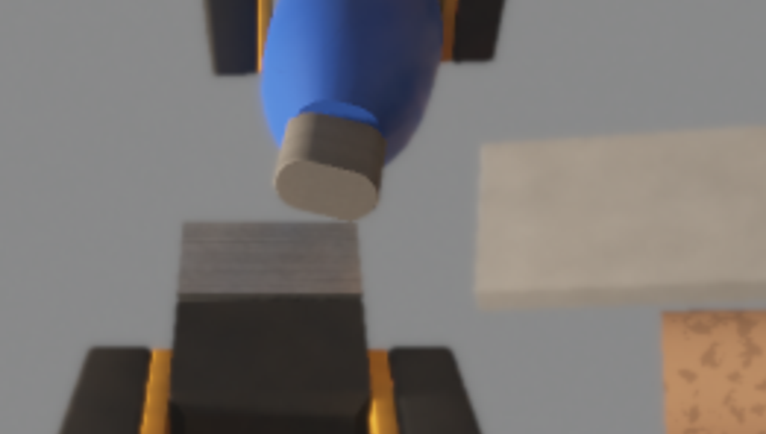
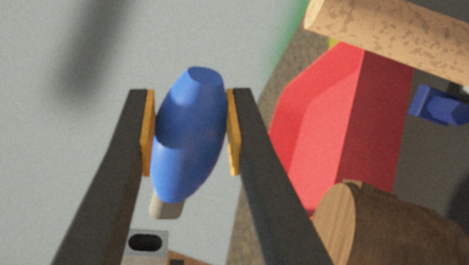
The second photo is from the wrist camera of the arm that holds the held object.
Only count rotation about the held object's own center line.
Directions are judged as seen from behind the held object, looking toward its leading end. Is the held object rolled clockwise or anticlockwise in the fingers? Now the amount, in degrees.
Anticlockwise, 11°

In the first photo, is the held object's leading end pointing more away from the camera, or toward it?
Toward
